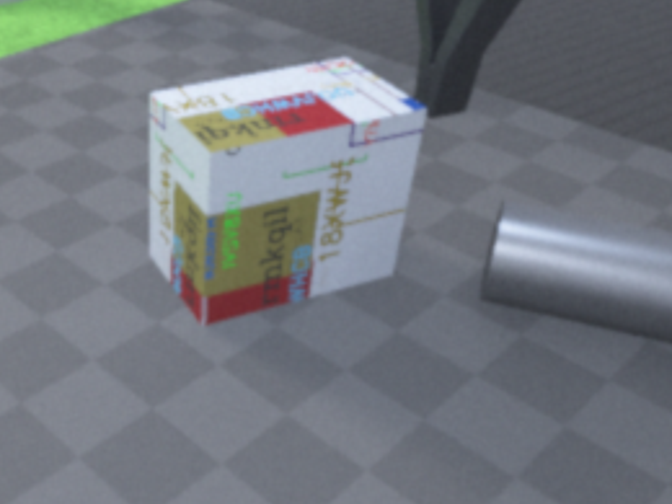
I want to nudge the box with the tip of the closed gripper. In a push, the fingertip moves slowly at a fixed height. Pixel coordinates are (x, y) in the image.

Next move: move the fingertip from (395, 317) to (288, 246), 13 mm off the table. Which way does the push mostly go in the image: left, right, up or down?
left

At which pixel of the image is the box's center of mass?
(276, 187)

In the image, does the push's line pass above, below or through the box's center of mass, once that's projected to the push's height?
Through it

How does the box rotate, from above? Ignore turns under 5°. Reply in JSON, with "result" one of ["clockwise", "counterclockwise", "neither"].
{"result": "neither"}
